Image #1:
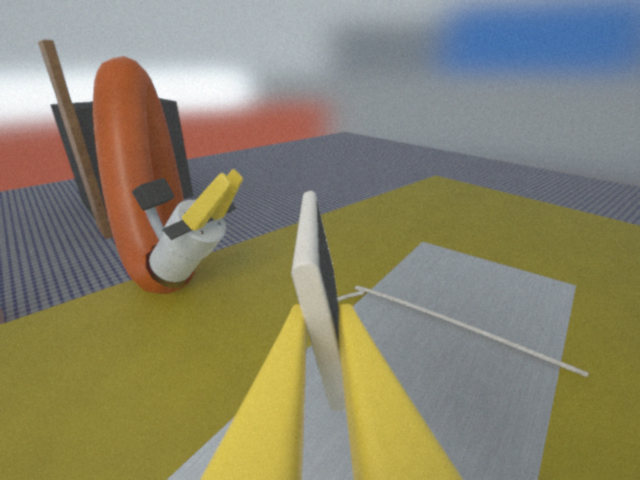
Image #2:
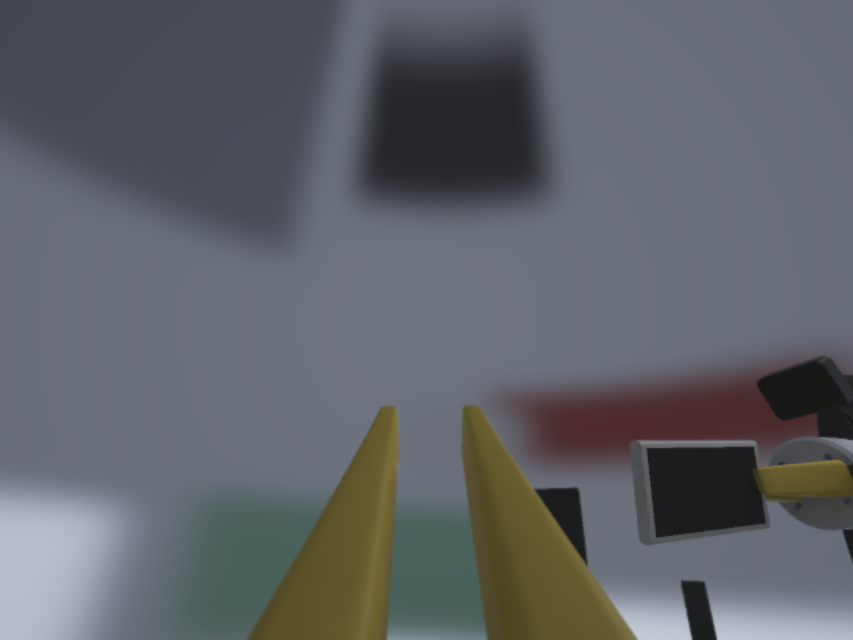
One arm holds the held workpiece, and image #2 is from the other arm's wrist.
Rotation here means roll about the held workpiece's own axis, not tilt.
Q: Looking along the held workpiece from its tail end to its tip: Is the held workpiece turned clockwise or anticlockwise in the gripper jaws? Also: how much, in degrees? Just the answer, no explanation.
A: 13° anticlockwise

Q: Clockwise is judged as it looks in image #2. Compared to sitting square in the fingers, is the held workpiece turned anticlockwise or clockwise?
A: Clockwise
